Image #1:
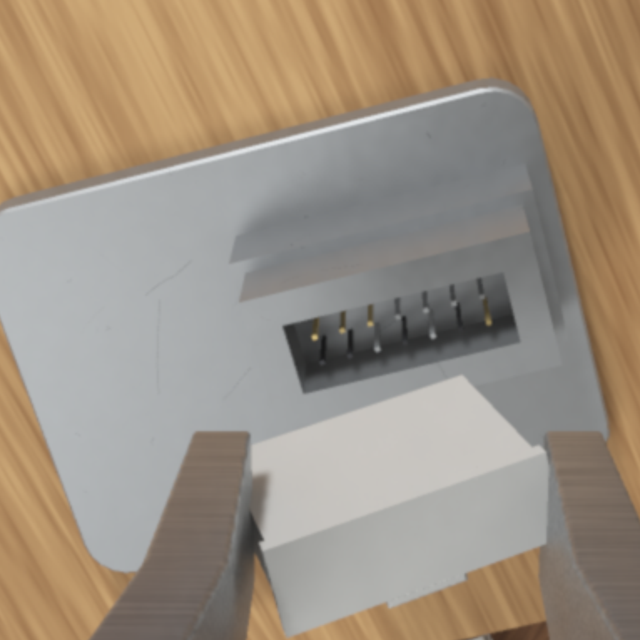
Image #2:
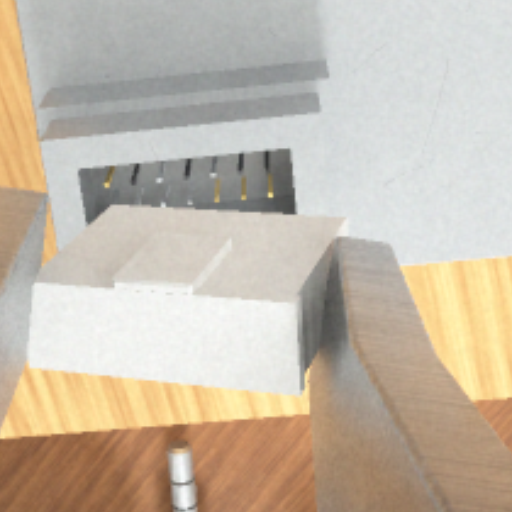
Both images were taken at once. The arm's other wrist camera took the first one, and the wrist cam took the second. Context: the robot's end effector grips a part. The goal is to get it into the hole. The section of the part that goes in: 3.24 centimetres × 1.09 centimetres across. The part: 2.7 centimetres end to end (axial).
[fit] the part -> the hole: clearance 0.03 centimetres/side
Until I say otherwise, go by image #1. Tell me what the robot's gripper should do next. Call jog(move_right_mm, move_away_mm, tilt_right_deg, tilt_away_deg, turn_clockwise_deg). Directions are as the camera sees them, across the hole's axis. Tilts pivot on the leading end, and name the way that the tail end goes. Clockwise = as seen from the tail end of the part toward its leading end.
jog(6.7, -3.7, -17, 4, -3)

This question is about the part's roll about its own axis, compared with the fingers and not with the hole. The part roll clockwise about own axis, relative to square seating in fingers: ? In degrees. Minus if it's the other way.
-13
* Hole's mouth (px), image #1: [401, 334]
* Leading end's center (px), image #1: [353, 450]
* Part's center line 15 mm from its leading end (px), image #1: [387, 500]
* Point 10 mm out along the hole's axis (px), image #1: [402, 363]
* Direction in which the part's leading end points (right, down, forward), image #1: [-0.29, -0.27, 0.92]
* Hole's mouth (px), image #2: [187, 193]
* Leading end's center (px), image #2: [229, 248]
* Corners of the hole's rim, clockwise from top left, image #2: [77, 169], [290, 148], [297, 217], [88, 237]
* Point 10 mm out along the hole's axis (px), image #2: [183, 216]
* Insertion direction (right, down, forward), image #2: [0.05, -0.37, 0.93]
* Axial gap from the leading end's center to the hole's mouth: 28.7 mm
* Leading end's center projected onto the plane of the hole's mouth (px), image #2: [233, 177]
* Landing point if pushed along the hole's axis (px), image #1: [355, 357]
